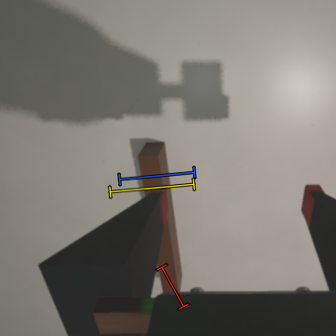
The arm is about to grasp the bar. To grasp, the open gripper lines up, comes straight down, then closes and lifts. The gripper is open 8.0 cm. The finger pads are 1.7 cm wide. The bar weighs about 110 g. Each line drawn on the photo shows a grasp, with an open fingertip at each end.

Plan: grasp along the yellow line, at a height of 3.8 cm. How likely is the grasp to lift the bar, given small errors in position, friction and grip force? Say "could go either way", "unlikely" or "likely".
unlikely
